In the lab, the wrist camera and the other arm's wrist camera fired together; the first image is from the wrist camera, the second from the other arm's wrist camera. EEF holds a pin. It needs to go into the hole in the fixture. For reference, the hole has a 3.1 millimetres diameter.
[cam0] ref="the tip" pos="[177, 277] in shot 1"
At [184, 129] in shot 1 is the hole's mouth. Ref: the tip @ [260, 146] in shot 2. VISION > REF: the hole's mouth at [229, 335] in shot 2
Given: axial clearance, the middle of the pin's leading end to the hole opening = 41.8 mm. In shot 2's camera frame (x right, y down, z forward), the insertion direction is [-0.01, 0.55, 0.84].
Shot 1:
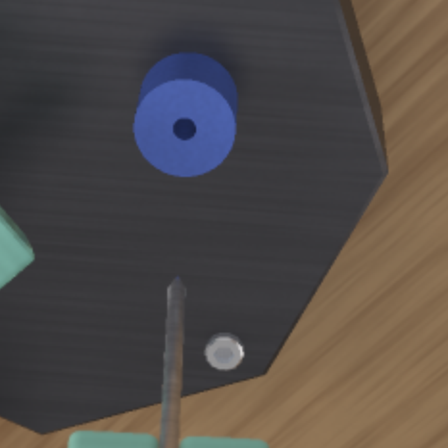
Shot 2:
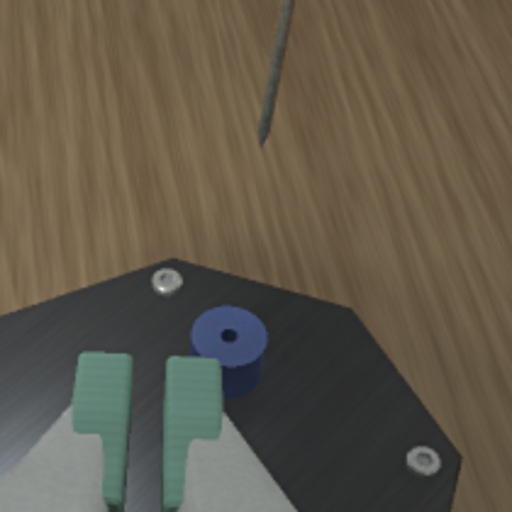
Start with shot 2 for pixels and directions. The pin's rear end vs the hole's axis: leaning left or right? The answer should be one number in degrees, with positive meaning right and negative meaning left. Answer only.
2
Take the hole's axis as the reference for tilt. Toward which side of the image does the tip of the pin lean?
Left
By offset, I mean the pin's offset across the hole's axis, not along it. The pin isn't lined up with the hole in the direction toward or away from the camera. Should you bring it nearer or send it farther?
Nearer
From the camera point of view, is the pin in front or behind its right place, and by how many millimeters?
Behind, 1.3 mm
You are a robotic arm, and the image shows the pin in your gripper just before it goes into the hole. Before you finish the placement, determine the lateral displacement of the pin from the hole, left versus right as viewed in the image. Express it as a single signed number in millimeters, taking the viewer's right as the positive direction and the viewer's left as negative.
+0.8 mm
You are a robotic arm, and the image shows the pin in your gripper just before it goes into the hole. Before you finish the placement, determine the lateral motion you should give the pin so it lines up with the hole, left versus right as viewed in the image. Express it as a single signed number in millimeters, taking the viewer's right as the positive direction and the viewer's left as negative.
-0.8 mm
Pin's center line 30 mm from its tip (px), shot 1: [170, 429]
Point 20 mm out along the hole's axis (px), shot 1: [175, 193]
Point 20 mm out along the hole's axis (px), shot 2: [239, 258]
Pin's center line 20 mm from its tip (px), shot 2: [284, 19]
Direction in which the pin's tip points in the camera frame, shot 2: [-0.05, 0.56, 0.83]
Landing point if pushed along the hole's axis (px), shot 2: [234, 330]
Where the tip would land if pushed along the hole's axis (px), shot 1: [196, 129]
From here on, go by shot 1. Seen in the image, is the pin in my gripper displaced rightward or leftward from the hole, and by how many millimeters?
Rightward, 1.5 mm
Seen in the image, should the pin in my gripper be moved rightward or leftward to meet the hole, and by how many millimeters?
Leftward, 1.5 mm
